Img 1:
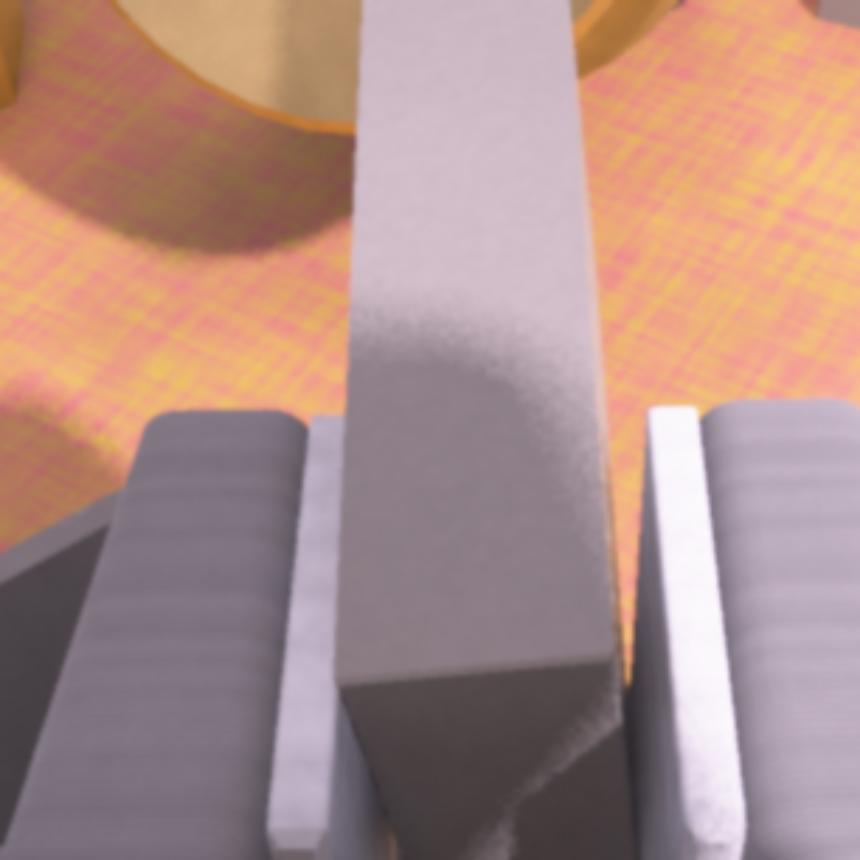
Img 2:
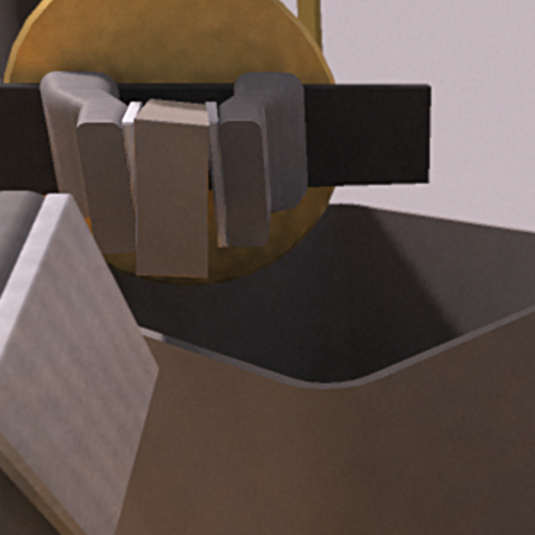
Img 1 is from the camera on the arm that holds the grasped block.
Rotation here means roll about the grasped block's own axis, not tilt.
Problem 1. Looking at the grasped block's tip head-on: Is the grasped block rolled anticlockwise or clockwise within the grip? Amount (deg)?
clockwise, 6°
